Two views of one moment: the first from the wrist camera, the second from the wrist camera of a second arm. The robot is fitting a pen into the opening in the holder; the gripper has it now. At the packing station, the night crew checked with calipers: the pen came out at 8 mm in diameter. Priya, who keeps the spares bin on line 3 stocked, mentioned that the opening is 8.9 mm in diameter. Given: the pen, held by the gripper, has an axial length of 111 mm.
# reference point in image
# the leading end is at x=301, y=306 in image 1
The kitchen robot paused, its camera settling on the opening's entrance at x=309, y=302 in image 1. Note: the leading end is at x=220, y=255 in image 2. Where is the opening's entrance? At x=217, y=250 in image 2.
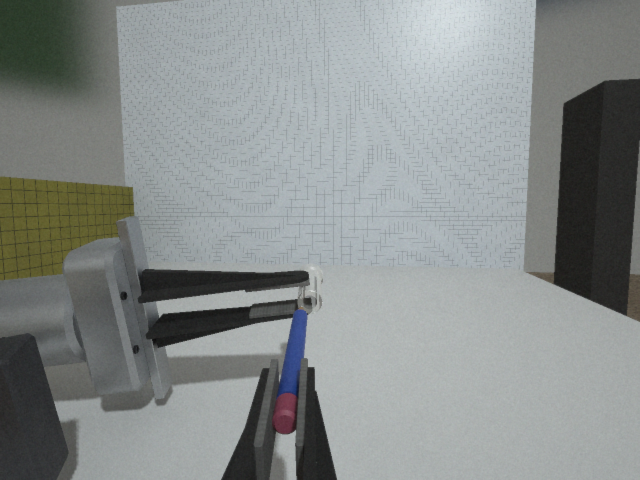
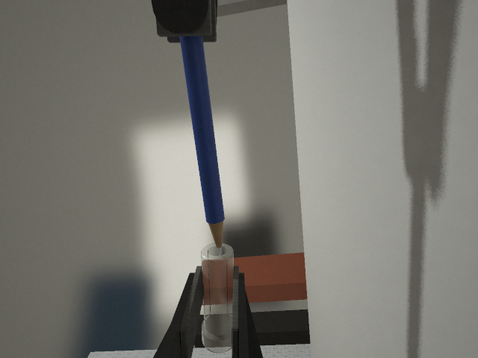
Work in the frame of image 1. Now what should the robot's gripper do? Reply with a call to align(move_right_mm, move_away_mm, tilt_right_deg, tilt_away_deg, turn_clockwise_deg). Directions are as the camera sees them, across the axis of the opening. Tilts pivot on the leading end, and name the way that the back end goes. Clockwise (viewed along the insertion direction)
align(4.6, -2.5, 1, 5, 0)
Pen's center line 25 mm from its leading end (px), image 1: x=299, y=321
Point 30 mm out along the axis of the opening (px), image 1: x=308, y=325
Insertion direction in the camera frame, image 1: [-0.01, -0.23, 0.97]
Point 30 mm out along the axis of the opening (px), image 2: x=215, y=189
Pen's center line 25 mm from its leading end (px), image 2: x=213, y=203
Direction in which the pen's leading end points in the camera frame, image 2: [0.10, 0.95, 0.28]
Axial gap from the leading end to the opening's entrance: 0.0006 m
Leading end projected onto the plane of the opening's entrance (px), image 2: x=220, y=256
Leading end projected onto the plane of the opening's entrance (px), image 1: x=301, y=305
